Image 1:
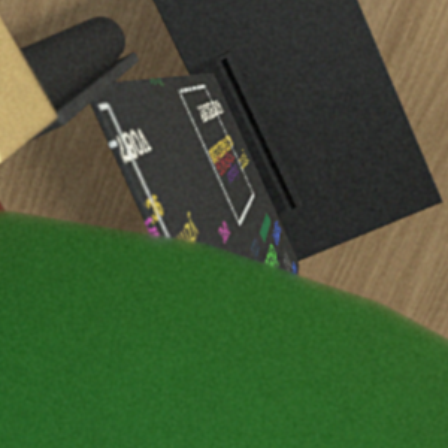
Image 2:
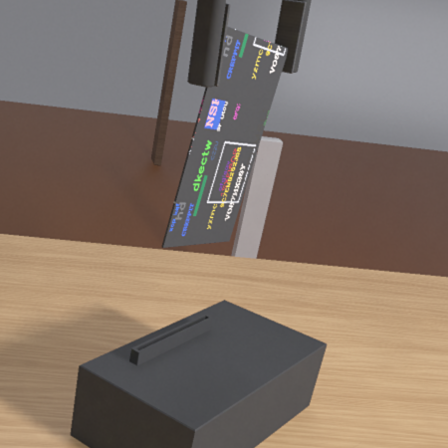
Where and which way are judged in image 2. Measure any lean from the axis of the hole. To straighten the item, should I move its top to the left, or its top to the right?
Top to the left

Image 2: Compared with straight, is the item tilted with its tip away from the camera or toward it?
It's tilted with its tip toward the camera.

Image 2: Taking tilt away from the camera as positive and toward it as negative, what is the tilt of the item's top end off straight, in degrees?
+6°

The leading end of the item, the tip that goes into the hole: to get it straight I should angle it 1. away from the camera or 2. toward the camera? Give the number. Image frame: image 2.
1

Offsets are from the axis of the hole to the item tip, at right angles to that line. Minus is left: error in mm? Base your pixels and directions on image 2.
2.8 mm

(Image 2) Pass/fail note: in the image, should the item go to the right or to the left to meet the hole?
To the left

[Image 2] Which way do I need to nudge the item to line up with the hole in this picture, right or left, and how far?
Left, 2.8 mm
